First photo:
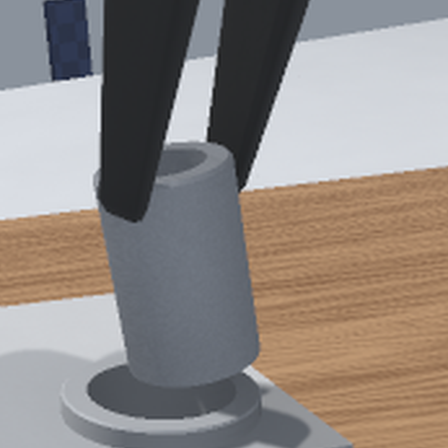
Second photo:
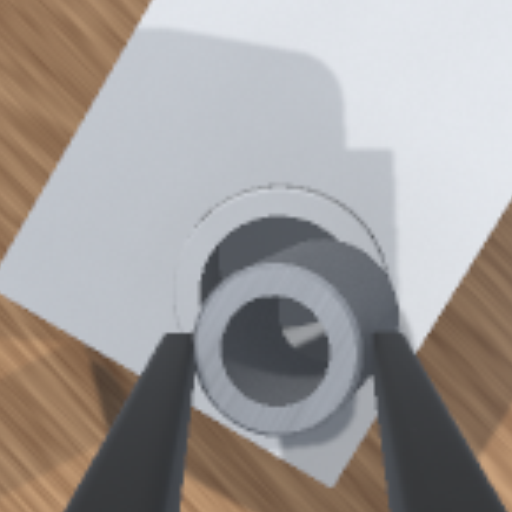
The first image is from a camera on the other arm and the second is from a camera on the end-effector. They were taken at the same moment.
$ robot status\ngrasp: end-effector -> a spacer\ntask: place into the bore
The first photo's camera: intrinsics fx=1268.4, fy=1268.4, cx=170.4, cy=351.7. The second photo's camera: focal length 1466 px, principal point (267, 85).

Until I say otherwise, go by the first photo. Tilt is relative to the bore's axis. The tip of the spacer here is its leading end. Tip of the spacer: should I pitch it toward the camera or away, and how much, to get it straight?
Toward, 4°
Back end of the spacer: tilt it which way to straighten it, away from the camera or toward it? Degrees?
Away from the camera, 4°
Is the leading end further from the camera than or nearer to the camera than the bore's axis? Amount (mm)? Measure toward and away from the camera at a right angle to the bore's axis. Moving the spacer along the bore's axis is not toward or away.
4.5 mm further
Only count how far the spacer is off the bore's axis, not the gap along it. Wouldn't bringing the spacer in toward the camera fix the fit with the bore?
Yes
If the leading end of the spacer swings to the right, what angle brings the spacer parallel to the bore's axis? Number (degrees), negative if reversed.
-10
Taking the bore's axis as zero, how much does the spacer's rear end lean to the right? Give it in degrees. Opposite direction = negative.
-10
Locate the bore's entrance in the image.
(161, 388)
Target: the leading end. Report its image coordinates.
(194, 355)
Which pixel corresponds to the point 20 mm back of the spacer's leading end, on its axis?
(174, 237)
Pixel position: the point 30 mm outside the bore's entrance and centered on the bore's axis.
(165, 200)
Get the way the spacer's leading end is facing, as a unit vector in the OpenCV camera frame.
[0.16, 0.89, 0.42]
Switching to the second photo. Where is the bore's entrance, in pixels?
(280, 295)
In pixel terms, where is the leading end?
(324, 313)
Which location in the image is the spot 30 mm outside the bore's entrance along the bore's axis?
(265, 353)
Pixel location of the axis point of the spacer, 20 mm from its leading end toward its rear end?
(295, 335)
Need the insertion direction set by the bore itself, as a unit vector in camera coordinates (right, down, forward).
[0.07, -0.10, 0.99]
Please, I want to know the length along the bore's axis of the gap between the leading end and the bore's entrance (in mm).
3.9
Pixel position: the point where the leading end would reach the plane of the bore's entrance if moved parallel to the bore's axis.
(325, 306)
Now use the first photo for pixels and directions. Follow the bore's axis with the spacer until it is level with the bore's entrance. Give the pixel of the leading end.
(193, 378)
